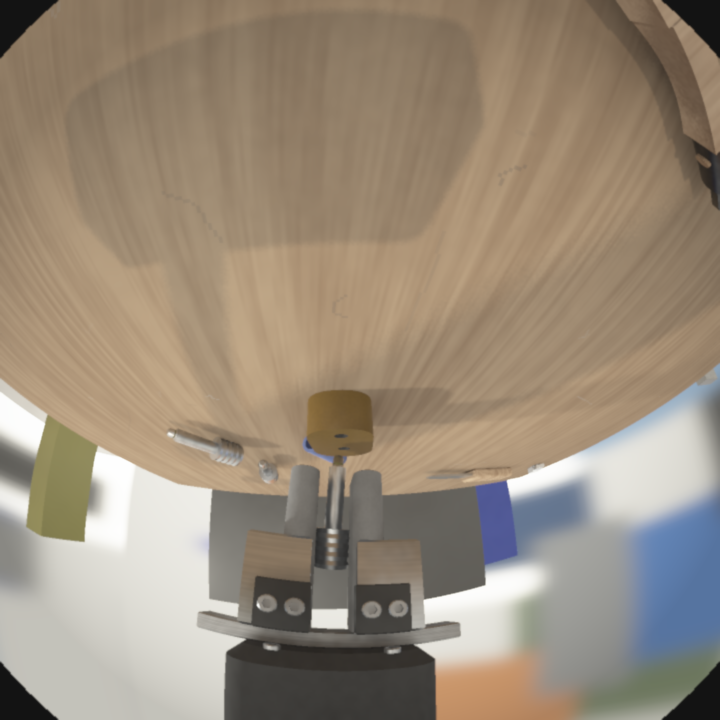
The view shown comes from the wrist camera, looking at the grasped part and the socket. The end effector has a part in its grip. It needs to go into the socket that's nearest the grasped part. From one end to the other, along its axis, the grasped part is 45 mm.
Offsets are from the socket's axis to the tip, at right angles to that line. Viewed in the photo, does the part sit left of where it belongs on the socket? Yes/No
Yes
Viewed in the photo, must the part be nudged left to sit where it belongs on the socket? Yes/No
No
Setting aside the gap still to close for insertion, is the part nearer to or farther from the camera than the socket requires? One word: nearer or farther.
farther
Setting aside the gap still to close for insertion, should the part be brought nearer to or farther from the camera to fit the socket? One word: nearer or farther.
nearer
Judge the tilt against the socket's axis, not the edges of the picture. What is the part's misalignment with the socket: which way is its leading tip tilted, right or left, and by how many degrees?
Right, 6 degrees
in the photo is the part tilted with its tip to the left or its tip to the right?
right
